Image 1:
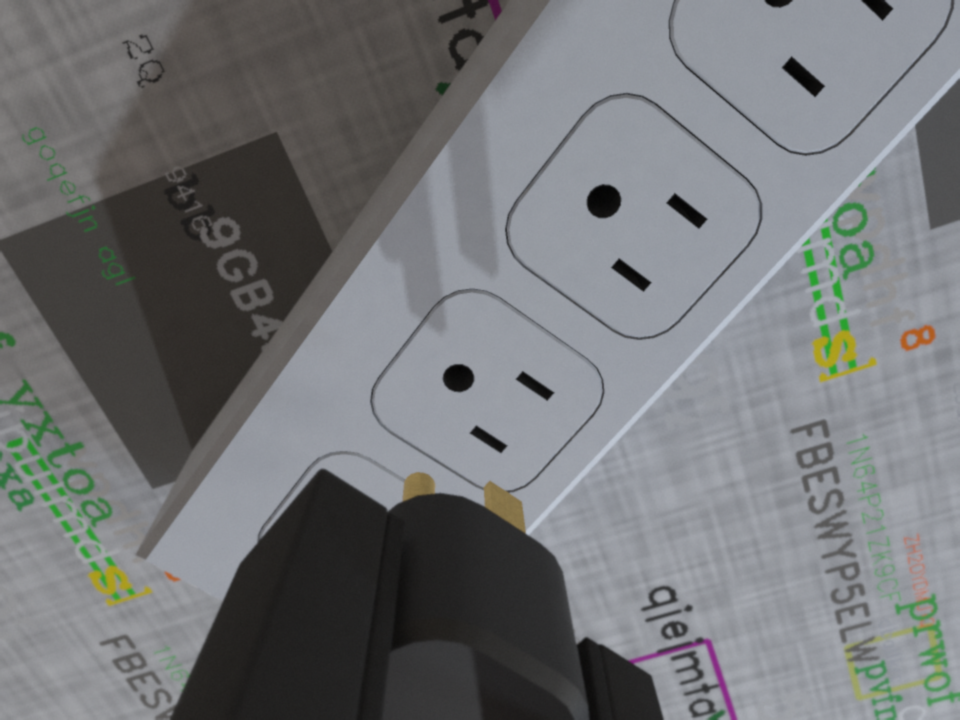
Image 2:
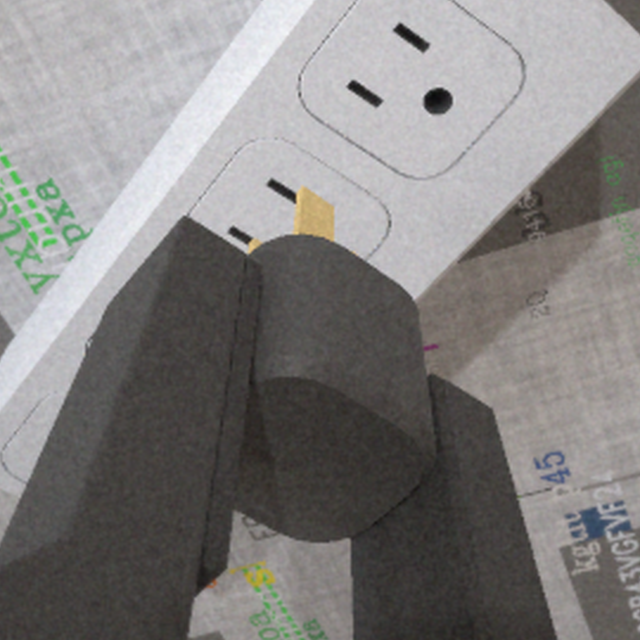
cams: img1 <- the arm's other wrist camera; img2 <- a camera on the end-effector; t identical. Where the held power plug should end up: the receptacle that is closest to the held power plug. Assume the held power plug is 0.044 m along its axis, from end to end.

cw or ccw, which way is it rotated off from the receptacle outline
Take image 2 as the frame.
cw
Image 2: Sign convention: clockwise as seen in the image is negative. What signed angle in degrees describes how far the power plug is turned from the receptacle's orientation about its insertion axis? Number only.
-2
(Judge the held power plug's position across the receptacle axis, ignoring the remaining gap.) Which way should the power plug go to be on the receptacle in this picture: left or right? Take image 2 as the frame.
left
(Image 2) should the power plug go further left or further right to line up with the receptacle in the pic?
further left
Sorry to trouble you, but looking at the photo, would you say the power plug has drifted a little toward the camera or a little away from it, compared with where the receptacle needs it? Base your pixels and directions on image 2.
toward
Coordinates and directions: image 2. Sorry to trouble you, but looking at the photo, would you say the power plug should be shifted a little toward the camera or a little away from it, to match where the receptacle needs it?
away
